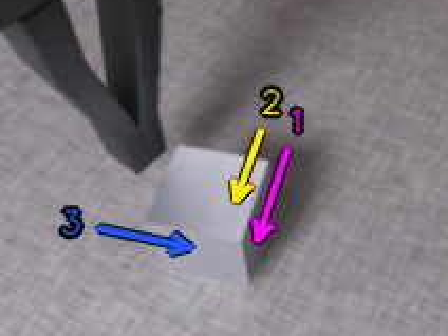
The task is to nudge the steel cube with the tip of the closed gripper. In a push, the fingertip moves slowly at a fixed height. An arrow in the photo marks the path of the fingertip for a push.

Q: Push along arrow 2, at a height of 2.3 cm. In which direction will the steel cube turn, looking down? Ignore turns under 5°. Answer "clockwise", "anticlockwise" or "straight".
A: clockwise
